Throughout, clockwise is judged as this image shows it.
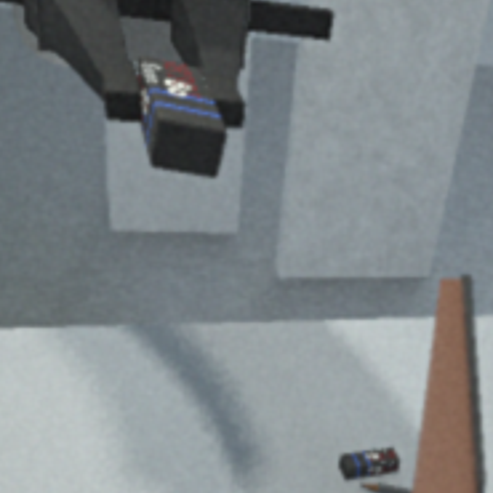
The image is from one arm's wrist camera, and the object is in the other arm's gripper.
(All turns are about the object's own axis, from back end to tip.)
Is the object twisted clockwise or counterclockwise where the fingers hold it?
Clockwise
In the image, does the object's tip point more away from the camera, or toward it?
Toward
